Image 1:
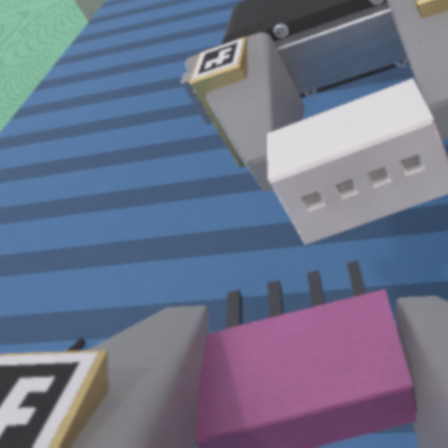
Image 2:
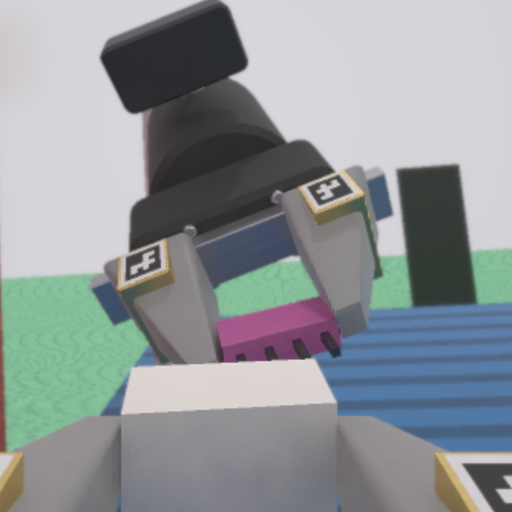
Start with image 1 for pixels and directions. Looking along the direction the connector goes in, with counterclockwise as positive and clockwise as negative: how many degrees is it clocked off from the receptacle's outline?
-10.9°

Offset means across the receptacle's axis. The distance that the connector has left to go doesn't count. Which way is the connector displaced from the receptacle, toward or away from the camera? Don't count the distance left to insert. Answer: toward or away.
away

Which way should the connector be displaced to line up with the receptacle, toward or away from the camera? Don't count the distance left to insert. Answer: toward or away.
toward

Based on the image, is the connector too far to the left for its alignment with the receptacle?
Yes

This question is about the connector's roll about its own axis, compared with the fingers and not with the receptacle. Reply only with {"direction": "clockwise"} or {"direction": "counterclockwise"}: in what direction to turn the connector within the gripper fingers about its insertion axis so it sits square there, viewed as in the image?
{"direction": "clockwise"}

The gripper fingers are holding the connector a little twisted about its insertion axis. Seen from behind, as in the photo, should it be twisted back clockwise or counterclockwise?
Clockwise

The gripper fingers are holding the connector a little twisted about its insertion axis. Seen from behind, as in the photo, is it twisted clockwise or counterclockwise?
Counterclockwise

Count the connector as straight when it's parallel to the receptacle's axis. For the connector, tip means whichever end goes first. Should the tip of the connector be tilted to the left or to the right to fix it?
The tip should be tilted to the right.

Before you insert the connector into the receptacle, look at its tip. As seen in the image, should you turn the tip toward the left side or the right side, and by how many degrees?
The right side, 2.6 degrees

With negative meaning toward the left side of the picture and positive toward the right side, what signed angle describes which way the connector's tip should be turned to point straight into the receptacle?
+2.6°
